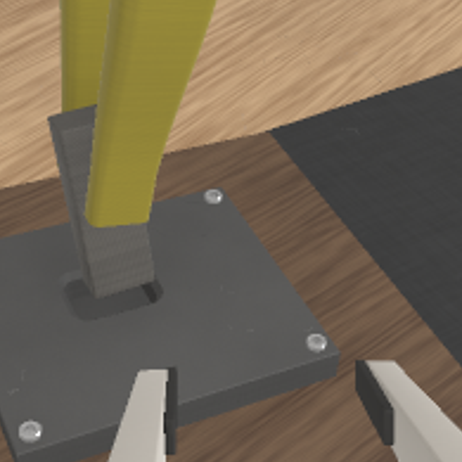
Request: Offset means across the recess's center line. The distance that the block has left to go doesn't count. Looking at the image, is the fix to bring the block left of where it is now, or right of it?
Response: The fix is to bring it left.
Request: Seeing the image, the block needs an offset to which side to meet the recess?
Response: The left
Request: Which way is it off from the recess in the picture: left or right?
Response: Right
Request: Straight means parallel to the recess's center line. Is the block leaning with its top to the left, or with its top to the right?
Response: Top to the left
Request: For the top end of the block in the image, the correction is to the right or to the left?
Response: right
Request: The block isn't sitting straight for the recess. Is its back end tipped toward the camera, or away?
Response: Away
